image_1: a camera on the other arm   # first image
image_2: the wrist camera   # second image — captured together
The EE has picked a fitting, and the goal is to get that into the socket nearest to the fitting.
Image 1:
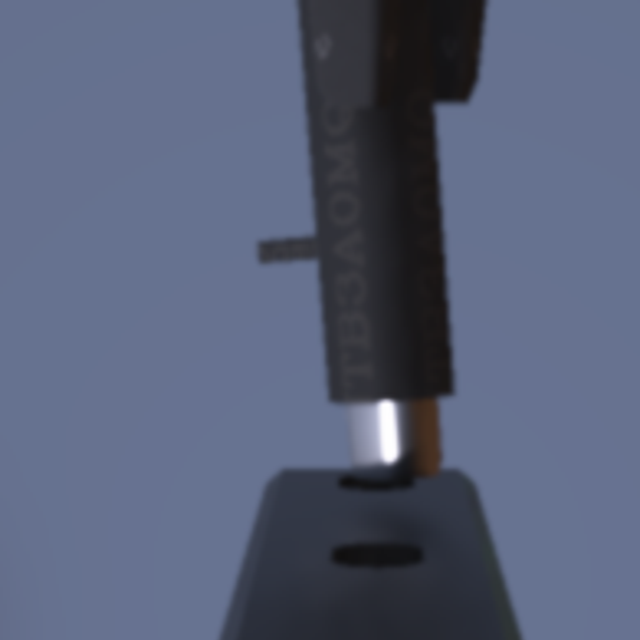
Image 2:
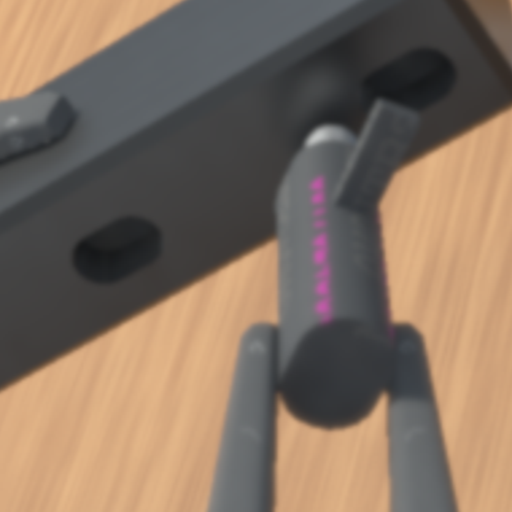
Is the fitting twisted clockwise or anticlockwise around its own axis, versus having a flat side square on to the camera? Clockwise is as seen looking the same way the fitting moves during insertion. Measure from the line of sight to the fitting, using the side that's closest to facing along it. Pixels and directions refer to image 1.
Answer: Anticlockwise
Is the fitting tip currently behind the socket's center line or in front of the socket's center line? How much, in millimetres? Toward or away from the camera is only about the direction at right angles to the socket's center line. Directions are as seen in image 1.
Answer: In front, 10.6 mm
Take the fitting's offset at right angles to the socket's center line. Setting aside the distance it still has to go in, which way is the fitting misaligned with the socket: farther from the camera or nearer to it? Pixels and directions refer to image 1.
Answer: Nearer
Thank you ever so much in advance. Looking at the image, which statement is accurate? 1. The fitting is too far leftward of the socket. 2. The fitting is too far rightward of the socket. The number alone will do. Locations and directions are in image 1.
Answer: 2
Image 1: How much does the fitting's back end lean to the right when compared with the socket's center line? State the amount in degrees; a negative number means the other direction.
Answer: -4
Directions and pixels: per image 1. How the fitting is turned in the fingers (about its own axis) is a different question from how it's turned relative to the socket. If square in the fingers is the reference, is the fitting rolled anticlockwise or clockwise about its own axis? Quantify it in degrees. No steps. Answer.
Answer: Clockwise, 23°
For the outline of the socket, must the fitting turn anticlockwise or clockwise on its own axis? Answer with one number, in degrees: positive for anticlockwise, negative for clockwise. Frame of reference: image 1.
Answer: -34
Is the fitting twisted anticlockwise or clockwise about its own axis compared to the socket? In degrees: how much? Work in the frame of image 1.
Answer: Anticlockwise, 34°
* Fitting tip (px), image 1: (397, 476)
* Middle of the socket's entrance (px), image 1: (376, 482)
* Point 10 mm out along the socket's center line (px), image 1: (376, 362)
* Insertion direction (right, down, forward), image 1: [0.00, 0.98, 0.19]
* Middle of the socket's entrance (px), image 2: (407, 85)
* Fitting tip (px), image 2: (324, 161)
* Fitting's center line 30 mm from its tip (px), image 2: (334, 324)
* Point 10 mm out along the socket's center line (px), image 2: (413, 140)
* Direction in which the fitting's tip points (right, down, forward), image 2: [-0.04, -0.48, 0.87]
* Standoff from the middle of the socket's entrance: 2.0 mm
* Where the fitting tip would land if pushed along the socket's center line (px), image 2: (324, 150)
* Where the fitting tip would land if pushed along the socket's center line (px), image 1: (397, 501)
